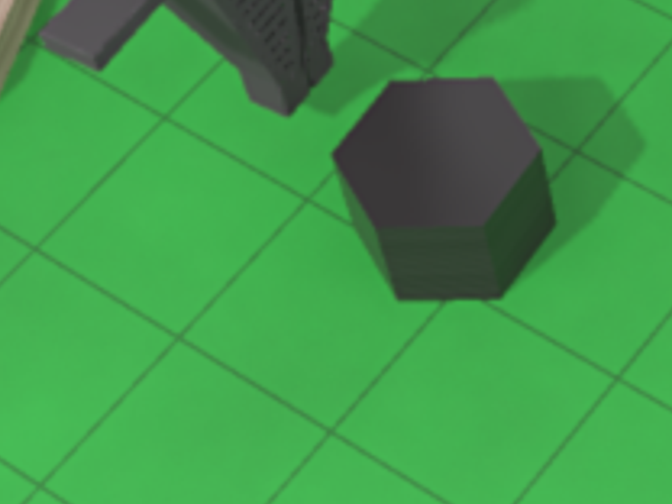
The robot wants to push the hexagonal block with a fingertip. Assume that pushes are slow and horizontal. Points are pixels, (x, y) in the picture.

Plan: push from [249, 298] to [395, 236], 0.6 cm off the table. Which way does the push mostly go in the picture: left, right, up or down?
right

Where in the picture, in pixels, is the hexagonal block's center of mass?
[445, 189]

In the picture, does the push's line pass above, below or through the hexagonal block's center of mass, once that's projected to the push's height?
Through it

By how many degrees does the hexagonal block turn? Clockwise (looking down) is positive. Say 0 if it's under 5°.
0
